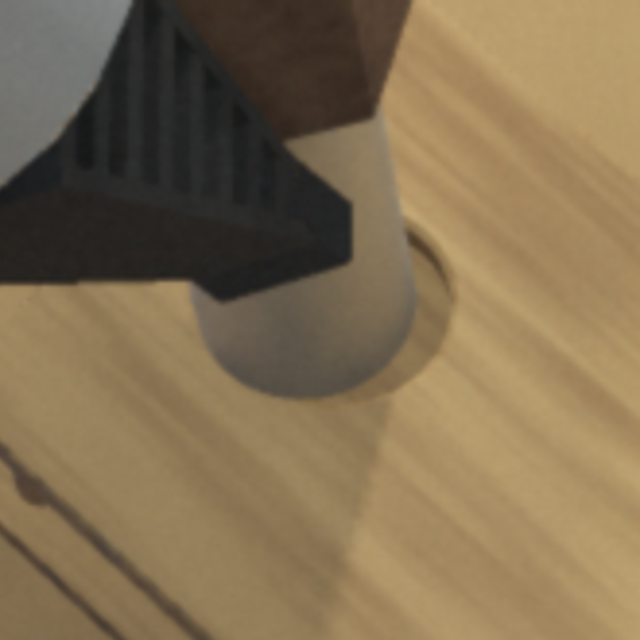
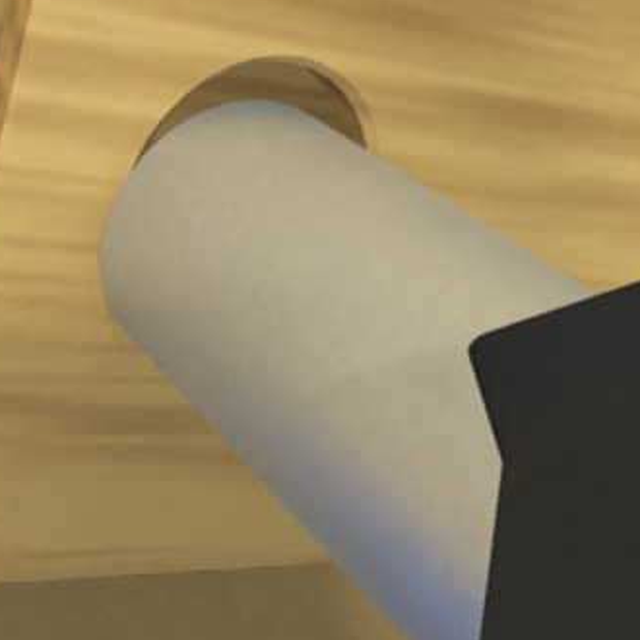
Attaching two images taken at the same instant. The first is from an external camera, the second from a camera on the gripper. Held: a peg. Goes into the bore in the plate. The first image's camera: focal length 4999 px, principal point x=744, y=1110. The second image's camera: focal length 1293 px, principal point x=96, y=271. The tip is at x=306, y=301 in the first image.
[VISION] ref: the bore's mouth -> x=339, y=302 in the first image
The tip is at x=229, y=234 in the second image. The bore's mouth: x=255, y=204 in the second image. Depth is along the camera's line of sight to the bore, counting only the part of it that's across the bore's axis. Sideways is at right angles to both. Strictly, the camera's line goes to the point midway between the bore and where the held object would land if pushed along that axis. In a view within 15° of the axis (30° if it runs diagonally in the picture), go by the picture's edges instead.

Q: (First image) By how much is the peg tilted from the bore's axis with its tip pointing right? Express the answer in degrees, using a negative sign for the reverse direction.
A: 2
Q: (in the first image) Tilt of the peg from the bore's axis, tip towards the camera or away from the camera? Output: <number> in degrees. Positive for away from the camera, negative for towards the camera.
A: 1
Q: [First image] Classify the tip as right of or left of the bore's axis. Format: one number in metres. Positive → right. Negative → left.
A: -0.0029
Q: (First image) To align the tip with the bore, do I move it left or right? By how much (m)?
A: right, 0.0029 m
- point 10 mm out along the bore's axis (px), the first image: x=331, y=244
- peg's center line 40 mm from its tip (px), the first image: x=252, y=64
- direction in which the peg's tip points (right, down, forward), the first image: [0.03, 0.33, 0.94]
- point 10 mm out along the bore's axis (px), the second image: x=339, y=260
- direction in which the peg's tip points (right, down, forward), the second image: [-0.41, -0.44, 0.80]
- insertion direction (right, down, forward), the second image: [-0.43, -0.40, 0.81]
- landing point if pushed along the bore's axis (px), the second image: x=224, y=231
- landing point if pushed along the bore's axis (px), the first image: x=306, y=305
